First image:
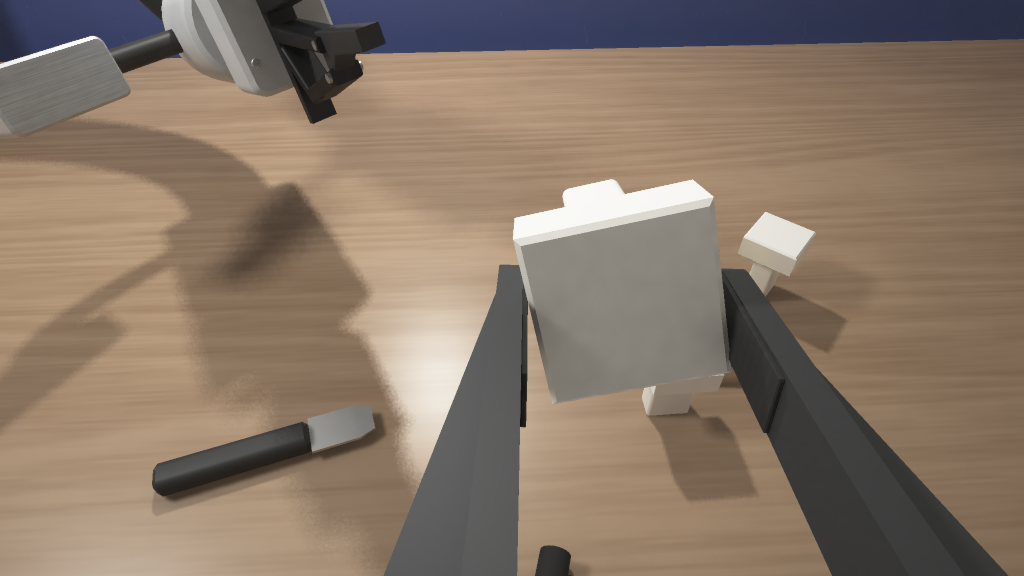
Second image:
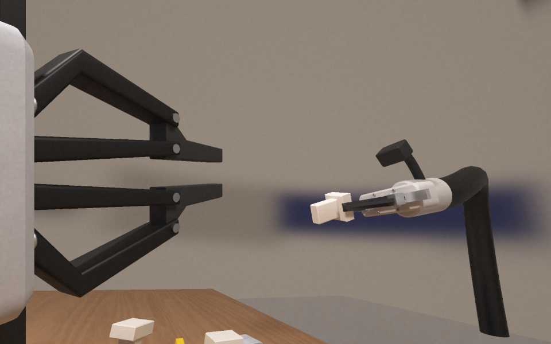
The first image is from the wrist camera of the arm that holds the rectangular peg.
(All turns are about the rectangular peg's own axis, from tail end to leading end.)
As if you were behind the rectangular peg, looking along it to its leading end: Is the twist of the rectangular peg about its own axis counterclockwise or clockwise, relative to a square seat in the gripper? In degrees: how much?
Counterclockwise, 14°
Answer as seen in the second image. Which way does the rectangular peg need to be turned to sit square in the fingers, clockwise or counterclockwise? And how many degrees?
Counterclockwise, 14°
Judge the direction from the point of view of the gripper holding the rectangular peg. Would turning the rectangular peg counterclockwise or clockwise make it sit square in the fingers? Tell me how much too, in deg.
Clockwise, 14°
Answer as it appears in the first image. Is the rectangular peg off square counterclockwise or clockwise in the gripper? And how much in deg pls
Counterclockwise, 14°
